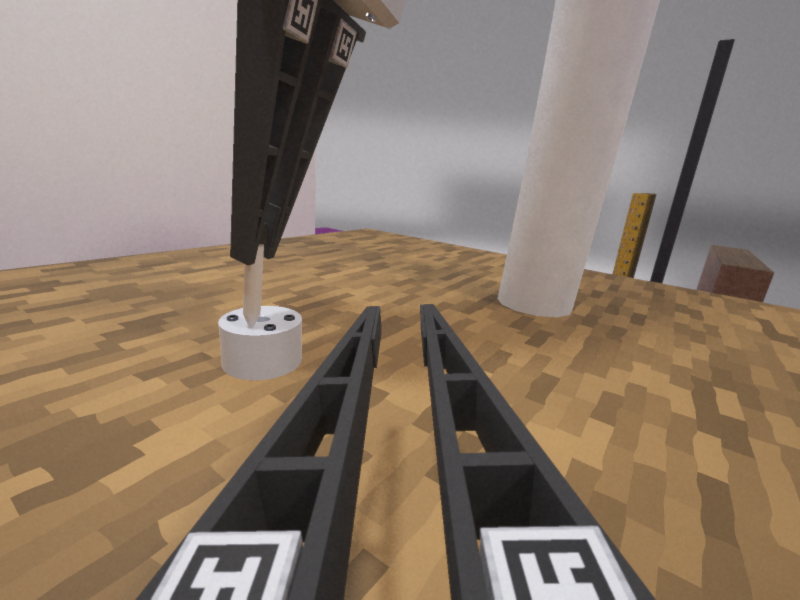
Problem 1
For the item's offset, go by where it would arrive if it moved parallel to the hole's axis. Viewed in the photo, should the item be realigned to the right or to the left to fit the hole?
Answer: Right
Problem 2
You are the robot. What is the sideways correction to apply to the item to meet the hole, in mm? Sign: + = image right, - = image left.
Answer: +6.2 mm
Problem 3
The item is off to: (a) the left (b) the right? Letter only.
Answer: a
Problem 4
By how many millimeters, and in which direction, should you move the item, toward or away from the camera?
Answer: 14.1 mm away from the camera
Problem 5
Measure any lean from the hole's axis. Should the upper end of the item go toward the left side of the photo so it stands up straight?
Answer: Yes
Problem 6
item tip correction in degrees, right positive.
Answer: 4
